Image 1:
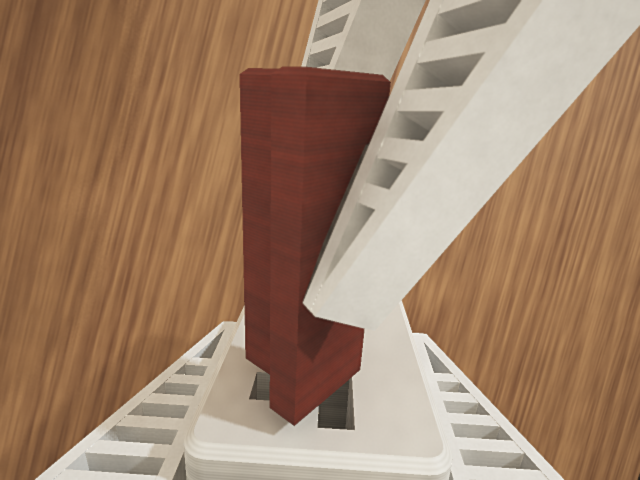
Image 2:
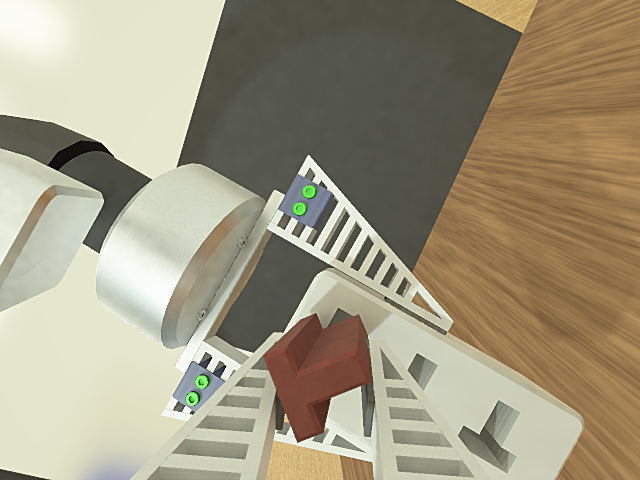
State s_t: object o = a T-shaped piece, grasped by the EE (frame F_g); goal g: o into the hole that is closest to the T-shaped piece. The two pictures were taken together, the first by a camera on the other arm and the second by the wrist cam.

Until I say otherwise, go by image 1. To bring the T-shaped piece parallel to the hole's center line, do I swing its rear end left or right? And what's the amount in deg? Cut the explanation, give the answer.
0°
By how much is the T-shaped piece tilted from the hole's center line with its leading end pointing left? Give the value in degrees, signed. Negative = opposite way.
0
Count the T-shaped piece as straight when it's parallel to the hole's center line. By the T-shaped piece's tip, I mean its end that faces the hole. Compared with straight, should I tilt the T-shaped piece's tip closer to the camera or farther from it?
Closer to the camera.
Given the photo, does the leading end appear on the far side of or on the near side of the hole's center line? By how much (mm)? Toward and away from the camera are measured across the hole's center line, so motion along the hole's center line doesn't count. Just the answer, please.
0.2 mm to the far side
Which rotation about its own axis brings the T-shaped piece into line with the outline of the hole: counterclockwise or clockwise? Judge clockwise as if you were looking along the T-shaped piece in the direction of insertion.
counterclockwise
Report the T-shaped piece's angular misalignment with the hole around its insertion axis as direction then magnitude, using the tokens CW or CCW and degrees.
CW 37
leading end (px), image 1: (292, 375)
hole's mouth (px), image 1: (302, 388)
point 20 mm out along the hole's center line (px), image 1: (306, 305)
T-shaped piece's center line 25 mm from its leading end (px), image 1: (295, 269)
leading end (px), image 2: (337, 334)
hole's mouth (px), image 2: (334, 338)
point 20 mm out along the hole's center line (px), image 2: (332, 350)
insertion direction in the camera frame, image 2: [0.07, 0.04, 1.00]
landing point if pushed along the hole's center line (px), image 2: (337, 332)
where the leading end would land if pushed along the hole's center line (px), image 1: (291, 387)
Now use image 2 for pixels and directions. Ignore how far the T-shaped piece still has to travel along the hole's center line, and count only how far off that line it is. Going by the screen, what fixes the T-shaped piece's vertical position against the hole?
Bring it lower
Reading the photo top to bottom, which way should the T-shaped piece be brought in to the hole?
Toward the bottom
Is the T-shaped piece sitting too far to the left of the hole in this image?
No
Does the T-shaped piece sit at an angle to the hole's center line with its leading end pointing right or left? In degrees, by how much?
2° right
